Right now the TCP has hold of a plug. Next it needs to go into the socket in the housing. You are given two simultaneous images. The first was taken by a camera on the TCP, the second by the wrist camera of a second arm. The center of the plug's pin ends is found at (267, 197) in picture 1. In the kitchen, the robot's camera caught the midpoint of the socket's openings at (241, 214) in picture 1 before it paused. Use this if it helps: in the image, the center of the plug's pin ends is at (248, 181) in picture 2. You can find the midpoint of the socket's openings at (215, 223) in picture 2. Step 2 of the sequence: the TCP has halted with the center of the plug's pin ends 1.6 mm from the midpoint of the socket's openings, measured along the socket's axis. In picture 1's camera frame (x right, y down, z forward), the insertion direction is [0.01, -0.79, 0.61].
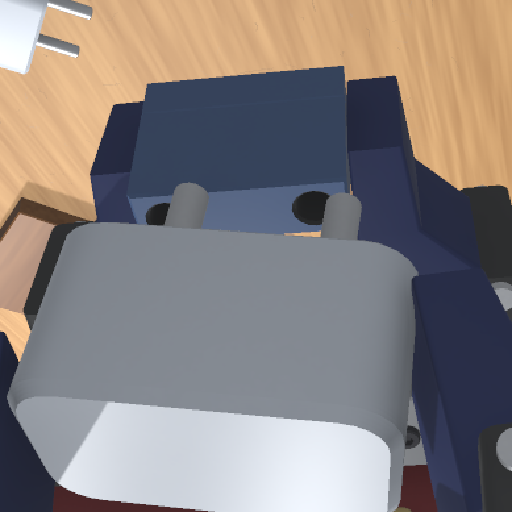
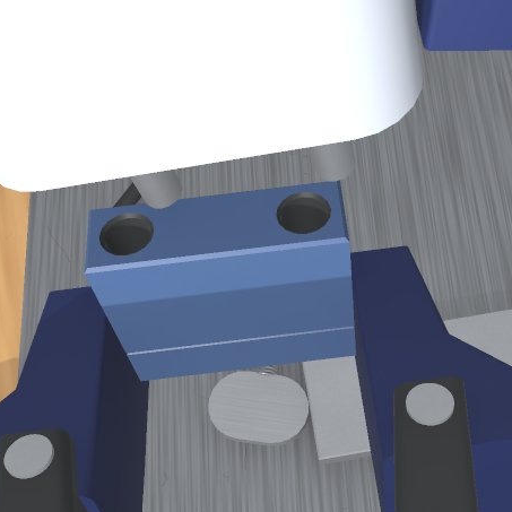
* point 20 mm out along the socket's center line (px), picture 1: (232, 333)
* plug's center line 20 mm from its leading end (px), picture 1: (239, 326)
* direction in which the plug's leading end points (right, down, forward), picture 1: [0.13, -0.82, 0.55]
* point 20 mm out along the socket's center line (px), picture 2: (174, 72)
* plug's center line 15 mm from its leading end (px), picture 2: (204, 78)
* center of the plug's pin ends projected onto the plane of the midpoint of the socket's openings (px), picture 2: (251, 192)
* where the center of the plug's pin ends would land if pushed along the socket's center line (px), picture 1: (268, 188)
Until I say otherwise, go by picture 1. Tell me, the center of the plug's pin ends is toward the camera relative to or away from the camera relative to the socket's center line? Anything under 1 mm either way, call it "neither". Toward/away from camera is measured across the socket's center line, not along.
toward
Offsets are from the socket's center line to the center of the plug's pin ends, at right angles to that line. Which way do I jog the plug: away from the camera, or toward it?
away
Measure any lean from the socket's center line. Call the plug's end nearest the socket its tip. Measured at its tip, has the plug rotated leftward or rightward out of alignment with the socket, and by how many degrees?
Rightward, 7°
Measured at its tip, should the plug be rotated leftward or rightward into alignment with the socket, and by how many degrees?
Leftward, 7°
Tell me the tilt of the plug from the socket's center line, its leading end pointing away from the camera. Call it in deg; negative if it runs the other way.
-4
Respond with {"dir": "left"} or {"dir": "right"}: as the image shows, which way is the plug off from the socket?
{"dir": "right"}
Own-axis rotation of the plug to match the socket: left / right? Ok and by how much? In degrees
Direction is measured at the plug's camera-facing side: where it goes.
left, 4°
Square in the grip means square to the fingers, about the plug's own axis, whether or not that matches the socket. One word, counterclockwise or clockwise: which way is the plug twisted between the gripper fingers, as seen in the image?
clockwise
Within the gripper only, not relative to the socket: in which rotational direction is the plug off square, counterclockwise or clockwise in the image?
Clockwise
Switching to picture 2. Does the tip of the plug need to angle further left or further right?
Further left
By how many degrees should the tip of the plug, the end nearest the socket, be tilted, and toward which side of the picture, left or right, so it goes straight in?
8° to the left
